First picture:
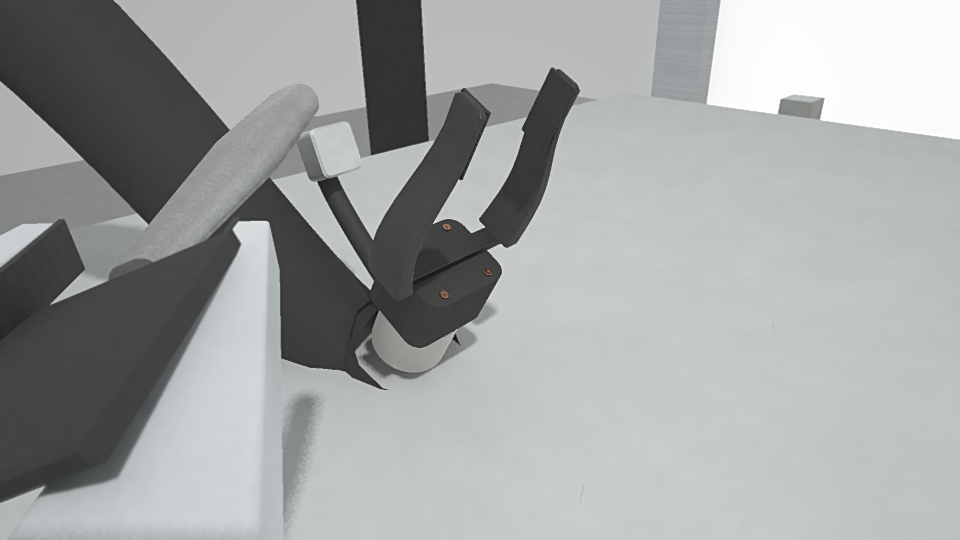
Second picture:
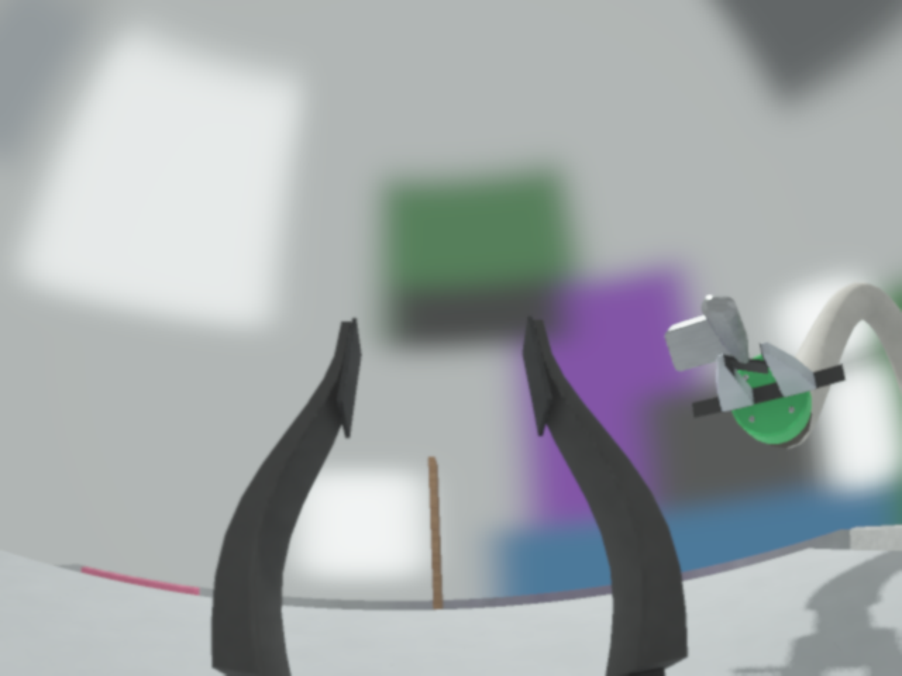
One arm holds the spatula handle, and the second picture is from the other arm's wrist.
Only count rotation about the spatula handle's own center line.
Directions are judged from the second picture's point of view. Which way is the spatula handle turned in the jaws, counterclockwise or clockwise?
clockwise
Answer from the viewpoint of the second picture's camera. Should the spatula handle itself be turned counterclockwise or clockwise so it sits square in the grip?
counterclockwise
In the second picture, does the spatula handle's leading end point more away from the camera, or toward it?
toward
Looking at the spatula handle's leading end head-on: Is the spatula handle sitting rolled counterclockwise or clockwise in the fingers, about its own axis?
clockwise
